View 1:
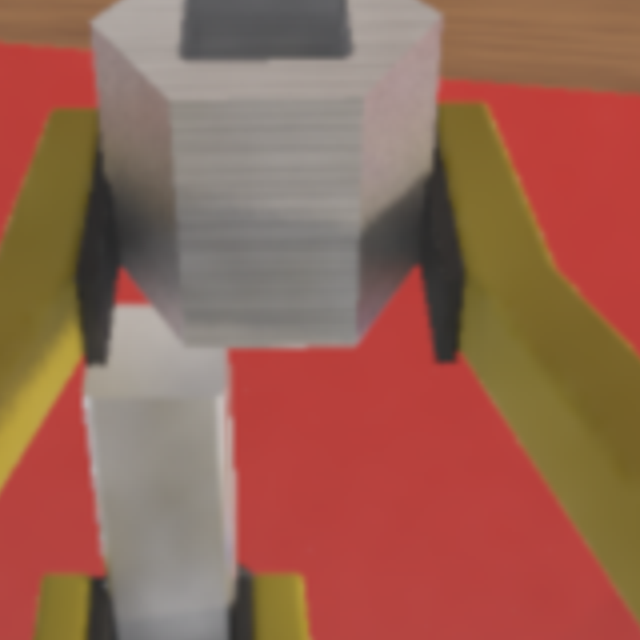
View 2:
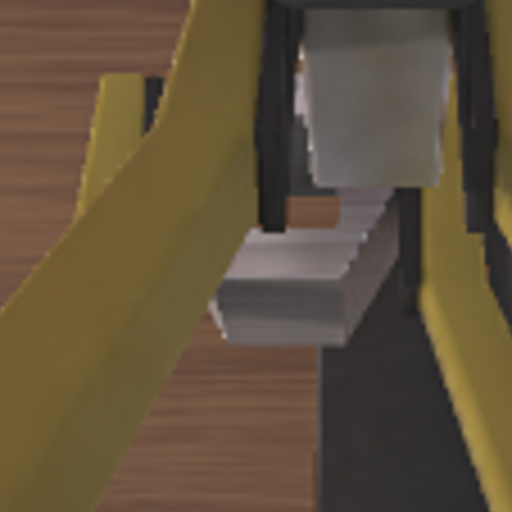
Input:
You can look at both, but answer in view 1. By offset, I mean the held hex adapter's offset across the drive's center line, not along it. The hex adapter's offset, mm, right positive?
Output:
10 mm
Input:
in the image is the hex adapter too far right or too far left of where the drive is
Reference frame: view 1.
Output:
too far right
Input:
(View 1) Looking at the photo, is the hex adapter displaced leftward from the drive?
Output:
No
